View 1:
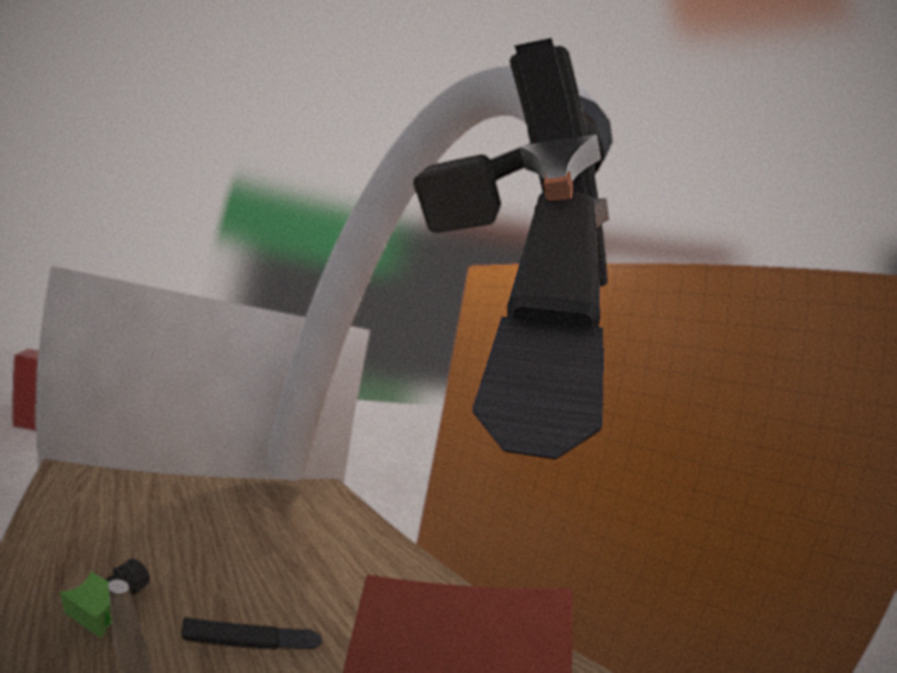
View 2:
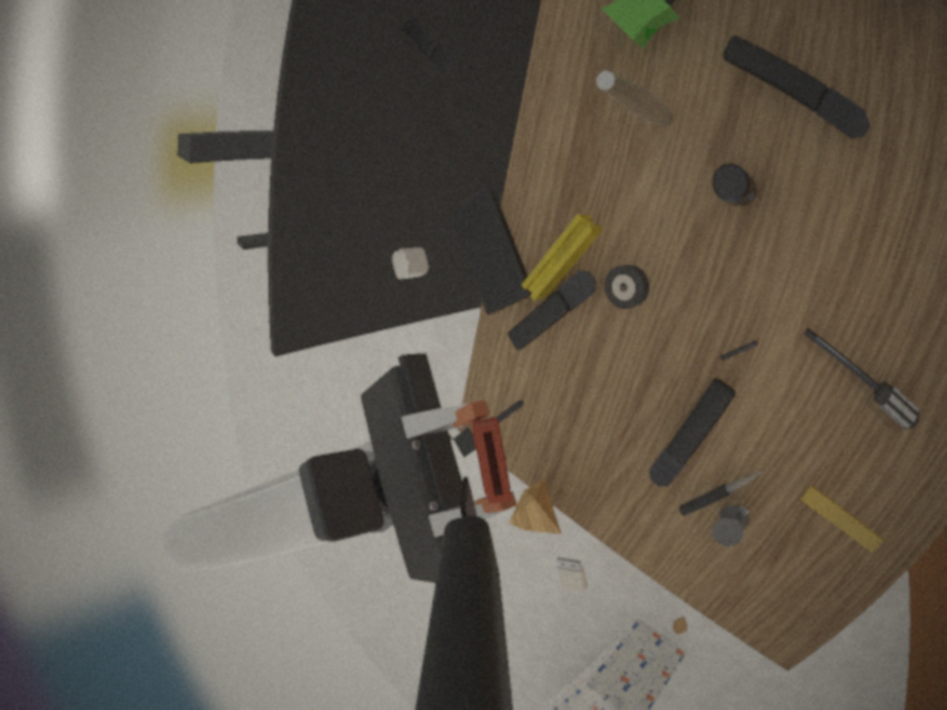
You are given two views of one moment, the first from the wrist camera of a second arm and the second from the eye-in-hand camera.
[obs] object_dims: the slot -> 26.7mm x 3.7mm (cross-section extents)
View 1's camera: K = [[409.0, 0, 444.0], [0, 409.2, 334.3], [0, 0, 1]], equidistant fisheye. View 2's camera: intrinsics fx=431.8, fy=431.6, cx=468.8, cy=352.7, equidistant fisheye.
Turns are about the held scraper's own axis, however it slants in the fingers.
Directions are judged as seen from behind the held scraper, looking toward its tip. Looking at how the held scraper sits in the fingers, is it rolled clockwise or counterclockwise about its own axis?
counterclockwise
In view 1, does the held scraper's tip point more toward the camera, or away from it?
toward
